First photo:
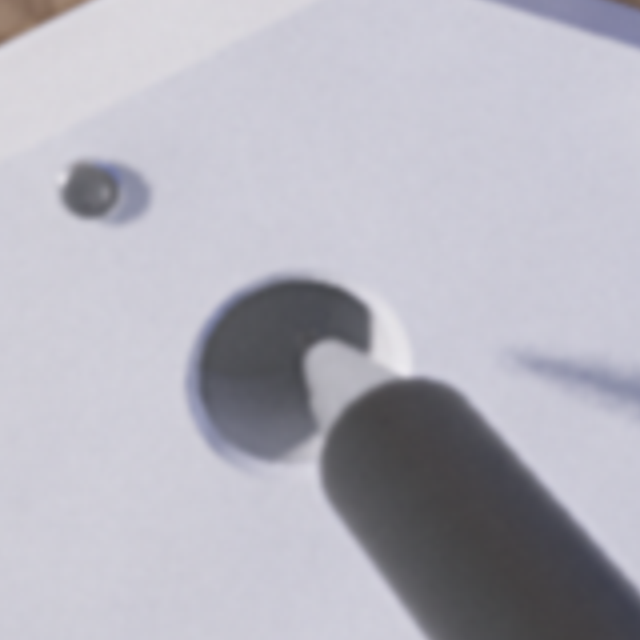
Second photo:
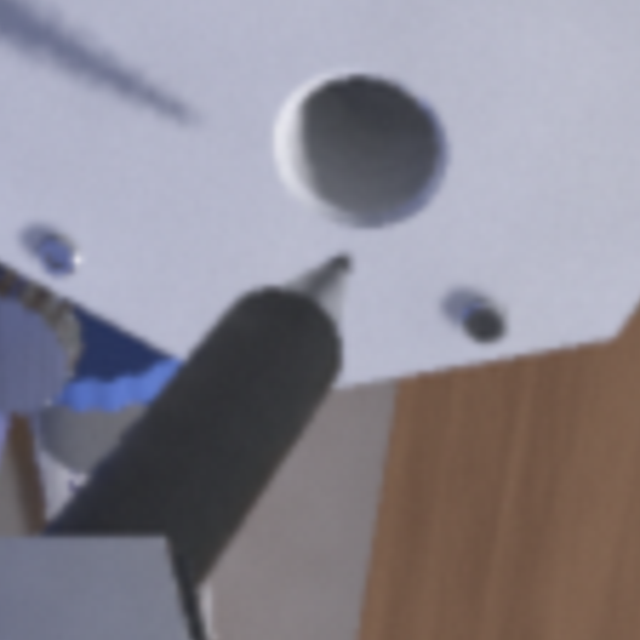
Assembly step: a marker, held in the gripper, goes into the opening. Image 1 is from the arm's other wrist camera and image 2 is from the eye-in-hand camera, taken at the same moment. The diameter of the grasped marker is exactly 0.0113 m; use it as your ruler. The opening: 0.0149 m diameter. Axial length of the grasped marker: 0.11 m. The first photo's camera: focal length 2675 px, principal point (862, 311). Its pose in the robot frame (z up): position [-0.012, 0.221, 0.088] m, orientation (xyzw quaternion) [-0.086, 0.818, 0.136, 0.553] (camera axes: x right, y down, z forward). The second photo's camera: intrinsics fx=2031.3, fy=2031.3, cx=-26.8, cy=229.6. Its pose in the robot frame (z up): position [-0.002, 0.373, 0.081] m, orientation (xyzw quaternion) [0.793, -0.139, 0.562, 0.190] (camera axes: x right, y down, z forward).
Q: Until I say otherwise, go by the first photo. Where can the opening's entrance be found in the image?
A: (299, 376)
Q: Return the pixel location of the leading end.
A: (305, 335)
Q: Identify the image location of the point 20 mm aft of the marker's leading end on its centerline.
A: (395, 446)
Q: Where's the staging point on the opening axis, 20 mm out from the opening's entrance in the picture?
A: (354, 467)
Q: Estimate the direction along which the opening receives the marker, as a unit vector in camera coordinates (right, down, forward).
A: [-0.37, -0.29, 0.88]
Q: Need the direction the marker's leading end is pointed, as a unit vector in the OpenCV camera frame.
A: [-0.46, -0.35, 0.81]
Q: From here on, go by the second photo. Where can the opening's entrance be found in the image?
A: (359, 150)
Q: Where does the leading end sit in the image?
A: (346, 258)
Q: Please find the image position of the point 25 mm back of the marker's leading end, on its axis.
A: (268, 363)
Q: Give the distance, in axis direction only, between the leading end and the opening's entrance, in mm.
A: 10
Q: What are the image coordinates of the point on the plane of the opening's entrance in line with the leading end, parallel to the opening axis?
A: (364, 212)
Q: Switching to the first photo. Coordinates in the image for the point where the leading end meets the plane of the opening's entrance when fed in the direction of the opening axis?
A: (279, 294)
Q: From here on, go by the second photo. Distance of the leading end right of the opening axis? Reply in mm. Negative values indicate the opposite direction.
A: 3
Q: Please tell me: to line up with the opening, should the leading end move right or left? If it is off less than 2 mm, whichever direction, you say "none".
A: Left
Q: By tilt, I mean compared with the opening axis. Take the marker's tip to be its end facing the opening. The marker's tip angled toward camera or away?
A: away
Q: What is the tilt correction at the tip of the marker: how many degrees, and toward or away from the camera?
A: 3° toward the camera
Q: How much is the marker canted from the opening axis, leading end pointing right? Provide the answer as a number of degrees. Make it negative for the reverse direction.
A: 7
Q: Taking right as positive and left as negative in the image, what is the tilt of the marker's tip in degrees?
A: 7°
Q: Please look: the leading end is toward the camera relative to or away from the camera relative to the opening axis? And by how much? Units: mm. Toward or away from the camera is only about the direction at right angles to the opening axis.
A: 6 mm away
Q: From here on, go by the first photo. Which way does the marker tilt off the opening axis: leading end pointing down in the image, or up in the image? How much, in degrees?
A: 5° up
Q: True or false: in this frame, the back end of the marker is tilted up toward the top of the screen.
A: False
